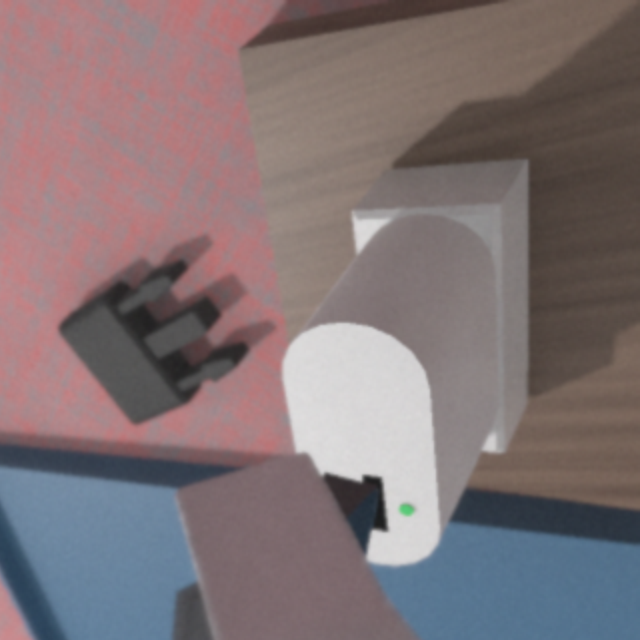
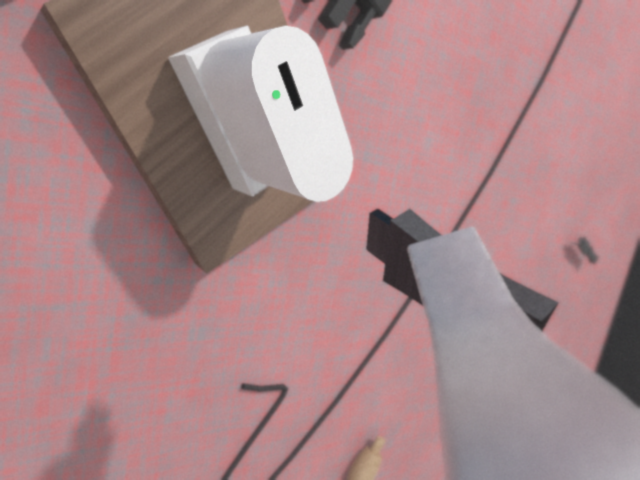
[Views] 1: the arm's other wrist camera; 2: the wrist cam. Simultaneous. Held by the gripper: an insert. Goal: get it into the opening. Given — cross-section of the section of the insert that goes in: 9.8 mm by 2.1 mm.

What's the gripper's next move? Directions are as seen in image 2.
Swing the insert's tail end 16° toward the top of the picture and 12° toward the viewer, pivoting on its leading end. Turn it 8° anticlockwise, as seen from its tail end. Shift the insert 0.0257 m toward the top of the picture and 0.0051 m toward the viewer. Then slide it straight in.
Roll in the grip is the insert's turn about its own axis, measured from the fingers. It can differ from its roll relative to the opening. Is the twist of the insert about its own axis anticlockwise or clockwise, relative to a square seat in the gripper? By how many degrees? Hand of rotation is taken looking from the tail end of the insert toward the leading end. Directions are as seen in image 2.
Clockwise, 11°
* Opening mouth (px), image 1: (375, 503)
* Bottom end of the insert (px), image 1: (362, 528)
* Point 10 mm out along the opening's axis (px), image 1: (349, 550)
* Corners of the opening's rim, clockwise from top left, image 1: (363, 475), (381, 477), (387, 531), (370, 528)
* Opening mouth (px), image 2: (290, 86)
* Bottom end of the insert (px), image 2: (371, 229)
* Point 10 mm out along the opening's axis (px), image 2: (316, 86)
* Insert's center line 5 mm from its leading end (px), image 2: (390, 242)
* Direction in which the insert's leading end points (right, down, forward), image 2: [-0.65, -0.52, 0.56]
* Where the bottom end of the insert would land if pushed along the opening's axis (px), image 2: (291, 200)
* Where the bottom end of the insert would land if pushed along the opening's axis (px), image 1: (450, 368)
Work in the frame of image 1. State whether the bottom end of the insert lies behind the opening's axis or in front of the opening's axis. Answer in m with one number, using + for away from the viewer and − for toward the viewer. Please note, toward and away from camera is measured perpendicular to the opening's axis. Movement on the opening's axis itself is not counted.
-0.0262
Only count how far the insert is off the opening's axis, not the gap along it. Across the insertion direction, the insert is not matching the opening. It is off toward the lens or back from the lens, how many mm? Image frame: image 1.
Toward the lens, 26.2 mm.
